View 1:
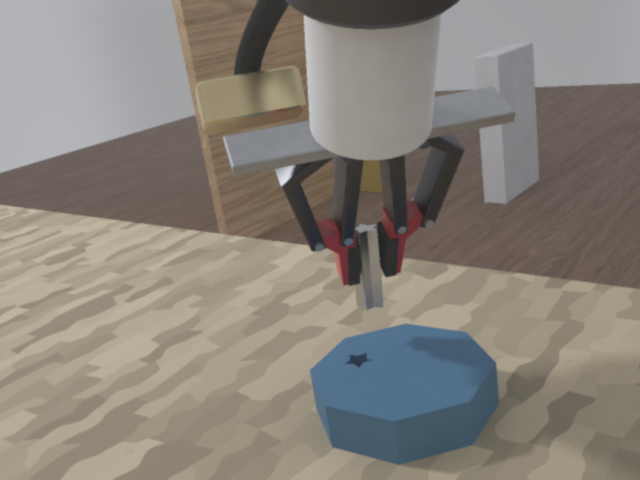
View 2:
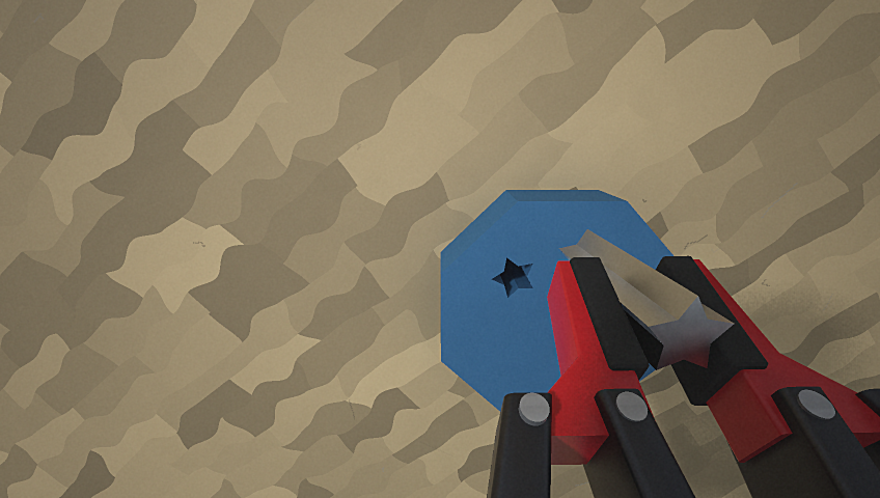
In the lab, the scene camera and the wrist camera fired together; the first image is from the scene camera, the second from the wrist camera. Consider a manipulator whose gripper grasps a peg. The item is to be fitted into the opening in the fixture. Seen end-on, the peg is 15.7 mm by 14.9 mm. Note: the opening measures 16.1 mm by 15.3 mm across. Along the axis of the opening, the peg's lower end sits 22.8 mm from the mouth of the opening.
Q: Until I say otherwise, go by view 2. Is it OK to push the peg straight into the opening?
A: No. Swing the peg's rear end 3° to the left, pivoting on its tip. Twist it 22° anticlockwise, as seen from its rear end. Move the peg 15 mm to the left and 16 mm toward the bottom of the picture. Then push it straight in.

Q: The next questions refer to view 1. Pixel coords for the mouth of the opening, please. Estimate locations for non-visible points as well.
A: (358, 359)

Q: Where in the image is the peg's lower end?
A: (371, 304)

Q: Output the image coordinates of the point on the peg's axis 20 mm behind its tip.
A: (368, 271)

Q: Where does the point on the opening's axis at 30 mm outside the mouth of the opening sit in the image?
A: (351, 310)

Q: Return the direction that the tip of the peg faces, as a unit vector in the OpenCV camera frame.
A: [0.10, 0.94, 0.32]

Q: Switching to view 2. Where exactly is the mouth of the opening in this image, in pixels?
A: (514, 277)

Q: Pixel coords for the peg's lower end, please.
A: (584, 256)

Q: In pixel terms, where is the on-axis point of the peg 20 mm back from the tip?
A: (618, 282)

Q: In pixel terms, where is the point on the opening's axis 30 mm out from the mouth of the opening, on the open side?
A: (534, 317)

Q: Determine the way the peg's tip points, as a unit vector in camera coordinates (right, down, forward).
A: [-0.05, -0.31, 0.95]

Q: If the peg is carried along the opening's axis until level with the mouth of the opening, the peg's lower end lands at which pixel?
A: (560, 234)

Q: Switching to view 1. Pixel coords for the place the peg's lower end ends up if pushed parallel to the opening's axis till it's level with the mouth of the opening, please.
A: (376, 340)

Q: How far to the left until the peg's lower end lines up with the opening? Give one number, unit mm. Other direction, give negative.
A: 11

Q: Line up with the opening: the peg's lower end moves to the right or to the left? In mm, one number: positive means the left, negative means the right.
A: 11
